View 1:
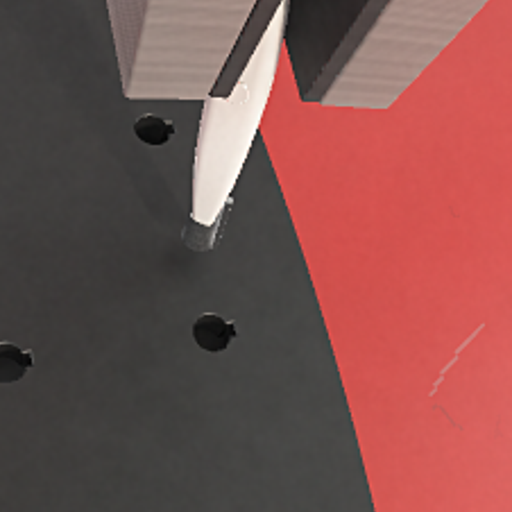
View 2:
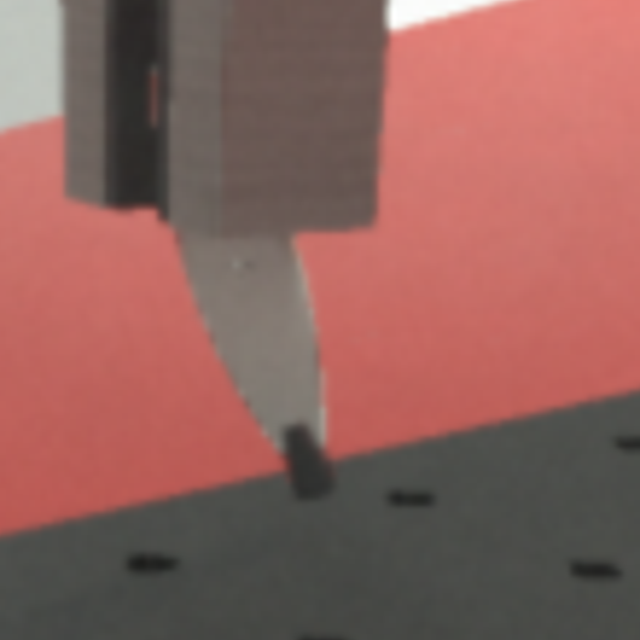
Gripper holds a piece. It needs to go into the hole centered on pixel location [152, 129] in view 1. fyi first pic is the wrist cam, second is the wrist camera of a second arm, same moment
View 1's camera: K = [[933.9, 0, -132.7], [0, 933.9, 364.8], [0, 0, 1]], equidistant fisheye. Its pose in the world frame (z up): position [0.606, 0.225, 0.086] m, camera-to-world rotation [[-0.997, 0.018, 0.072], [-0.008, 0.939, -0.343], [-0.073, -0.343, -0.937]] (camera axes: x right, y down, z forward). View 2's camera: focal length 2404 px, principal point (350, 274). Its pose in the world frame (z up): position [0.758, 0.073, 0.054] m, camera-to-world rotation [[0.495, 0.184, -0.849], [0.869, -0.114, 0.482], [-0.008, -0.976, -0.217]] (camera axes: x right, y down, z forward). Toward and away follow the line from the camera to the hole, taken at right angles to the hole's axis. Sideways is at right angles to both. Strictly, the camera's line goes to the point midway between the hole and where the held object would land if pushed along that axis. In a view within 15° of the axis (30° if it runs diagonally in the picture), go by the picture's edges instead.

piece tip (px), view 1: (197, 239)
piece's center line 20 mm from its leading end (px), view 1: (235, 107)
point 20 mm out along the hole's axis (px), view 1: (184, 32)
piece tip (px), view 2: (317, 490)
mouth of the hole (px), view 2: (150, 563)
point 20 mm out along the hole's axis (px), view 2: (144, 339)
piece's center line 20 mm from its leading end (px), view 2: (252, 293)
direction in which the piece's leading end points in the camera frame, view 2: [0.28, 0.90, 0.32]
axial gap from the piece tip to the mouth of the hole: 2.9 mm
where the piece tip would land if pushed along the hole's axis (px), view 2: (317, 521)
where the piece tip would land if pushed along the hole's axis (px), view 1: (191, 250)
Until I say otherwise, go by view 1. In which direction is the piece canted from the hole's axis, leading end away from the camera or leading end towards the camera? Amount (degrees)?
towards, 16°
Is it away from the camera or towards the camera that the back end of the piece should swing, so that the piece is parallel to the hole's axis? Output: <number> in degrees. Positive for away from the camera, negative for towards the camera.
-16
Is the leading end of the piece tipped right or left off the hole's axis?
right
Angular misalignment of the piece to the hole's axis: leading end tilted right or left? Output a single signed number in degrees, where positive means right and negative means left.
6
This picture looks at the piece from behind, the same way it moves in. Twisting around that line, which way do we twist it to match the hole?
Counterclockwise.
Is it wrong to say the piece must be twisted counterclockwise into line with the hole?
No
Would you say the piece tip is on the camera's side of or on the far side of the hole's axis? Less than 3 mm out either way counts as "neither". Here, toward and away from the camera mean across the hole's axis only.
camera's side
